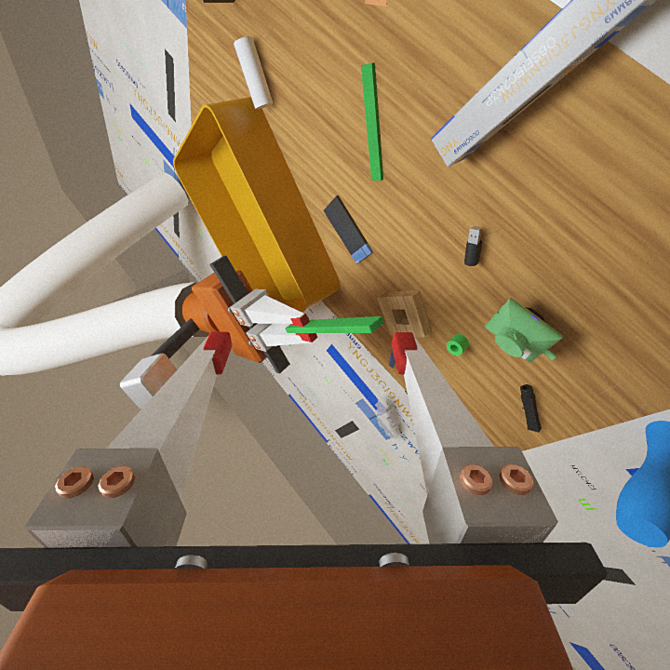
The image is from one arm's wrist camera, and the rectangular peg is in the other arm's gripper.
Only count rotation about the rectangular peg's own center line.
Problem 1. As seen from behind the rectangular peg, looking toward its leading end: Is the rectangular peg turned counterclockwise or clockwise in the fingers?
counterclockwise
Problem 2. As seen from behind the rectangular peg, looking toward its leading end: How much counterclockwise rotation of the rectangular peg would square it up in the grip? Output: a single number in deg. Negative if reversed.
-7
